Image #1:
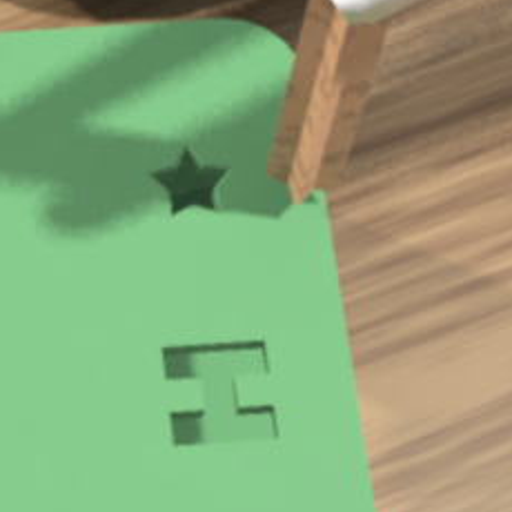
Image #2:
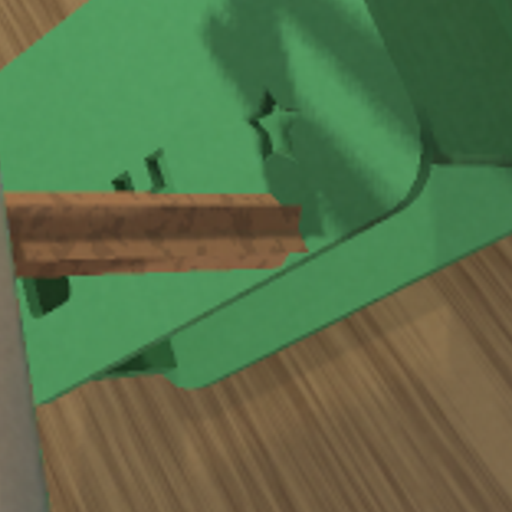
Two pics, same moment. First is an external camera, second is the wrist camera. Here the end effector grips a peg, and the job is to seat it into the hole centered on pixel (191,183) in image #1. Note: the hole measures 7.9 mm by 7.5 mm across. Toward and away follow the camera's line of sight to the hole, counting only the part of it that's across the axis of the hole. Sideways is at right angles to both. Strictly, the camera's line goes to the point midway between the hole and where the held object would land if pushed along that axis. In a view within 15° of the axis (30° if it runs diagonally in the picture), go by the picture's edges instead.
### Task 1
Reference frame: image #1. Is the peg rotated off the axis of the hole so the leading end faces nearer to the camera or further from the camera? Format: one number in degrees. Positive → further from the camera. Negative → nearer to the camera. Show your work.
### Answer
If it were straight, the peg would be seen about 27° from end-on
It's seen about 27° from end-on
Its back end leans 27 - 27 = 0°
Answer: 0
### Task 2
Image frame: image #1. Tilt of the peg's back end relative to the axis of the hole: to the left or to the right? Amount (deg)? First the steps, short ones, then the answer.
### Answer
Leading end at (302, 173)
20 mm back along its center line: (329, 79)
If it were straight, that would be at (329, 79)
The difference has a component of 0.0 px to the right
At about 10.8 px/mm, that's 0.0 / 10.8 = 0.0 mm
Its back end leans asin(0.0 / 20) = 0° that way
Answer: 0°
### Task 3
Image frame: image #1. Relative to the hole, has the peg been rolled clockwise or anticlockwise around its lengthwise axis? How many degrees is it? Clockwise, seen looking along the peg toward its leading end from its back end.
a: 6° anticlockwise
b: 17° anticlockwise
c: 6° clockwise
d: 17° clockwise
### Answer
b
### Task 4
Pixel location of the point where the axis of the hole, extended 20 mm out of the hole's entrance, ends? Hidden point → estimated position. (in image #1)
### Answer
(209, 91)
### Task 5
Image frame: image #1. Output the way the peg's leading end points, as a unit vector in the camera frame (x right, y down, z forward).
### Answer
[0.00, 0.48, 0.88]
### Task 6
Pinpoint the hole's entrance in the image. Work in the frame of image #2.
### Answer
(271, 128)
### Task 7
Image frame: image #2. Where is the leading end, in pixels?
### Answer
(284, 230)
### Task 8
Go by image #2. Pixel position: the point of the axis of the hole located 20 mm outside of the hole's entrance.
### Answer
(151, 122)
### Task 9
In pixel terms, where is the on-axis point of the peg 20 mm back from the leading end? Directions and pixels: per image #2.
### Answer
(157, 231)
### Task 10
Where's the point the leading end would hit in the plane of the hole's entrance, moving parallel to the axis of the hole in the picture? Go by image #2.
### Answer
(302, 229)
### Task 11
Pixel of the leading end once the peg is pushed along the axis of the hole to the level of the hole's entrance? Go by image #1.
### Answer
(298, 186)
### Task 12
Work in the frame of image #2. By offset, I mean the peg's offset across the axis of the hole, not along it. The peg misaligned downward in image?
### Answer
Yes
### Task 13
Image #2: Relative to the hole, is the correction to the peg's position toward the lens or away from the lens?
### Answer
Away from the lens
